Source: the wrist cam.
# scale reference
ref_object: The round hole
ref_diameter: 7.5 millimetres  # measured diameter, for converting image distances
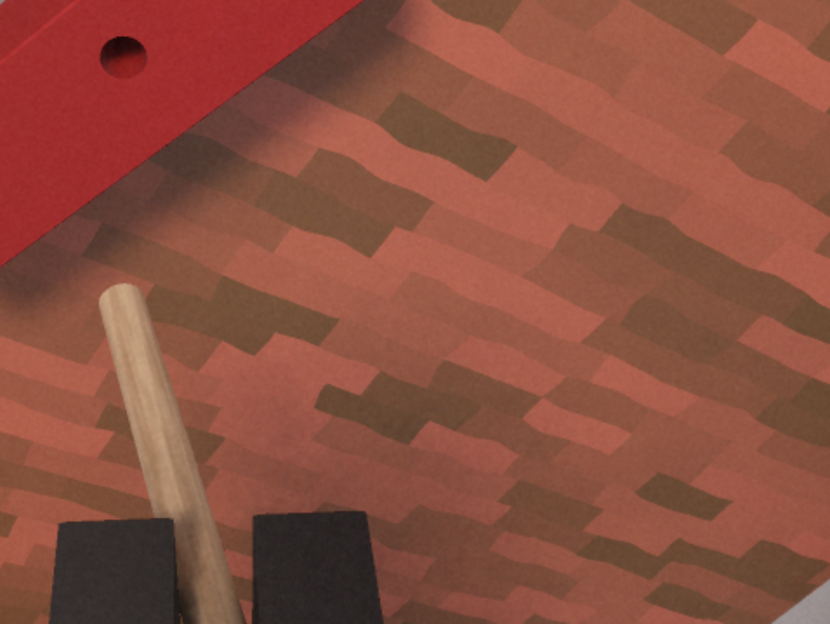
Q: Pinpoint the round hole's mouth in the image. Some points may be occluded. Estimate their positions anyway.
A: (123, 57)
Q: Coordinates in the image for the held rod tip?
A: (120, 299)
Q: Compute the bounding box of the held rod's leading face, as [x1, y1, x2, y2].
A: [98, 281, 143, 317]
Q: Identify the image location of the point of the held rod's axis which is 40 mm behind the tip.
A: (197, 564)
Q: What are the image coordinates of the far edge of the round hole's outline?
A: (124, 79)
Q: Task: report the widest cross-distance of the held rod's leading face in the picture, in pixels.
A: 46 px
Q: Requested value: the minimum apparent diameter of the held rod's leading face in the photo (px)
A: 35 px
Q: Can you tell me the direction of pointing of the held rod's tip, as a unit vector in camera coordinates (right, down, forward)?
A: [-0.27, -0.64, 0.72]
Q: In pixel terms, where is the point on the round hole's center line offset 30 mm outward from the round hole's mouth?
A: (127, 160)
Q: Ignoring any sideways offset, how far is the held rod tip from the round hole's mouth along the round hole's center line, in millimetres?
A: 58.6 mm
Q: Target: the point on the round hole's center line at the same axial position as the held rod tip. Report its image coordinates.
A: (133, 290)
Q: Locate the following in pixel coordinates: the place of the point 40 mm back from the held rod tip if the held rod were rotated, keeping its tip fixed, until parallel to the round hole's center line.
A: (128, 570)
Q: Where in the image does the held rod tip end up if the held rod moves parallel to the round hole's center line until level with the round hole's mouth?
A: (114, 66)
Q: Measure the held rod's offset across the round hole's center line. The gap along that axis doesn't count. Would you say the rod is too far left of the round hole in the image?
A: Yes
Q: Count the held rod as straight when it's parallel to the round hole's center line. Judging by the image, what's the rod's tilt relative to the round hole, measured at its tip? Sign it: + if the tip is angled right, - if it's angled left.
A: -9°
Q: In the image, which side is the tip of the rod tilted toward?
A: Left
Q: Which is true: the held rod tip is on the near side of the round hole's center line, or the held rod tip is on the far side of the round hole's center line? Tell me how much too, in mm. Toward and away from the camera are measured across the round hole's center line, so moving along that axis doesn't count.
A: Far side, 1.4 mm
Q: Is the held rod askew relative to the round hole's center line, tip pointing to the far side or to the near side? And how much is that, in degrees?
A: Near side, 1°
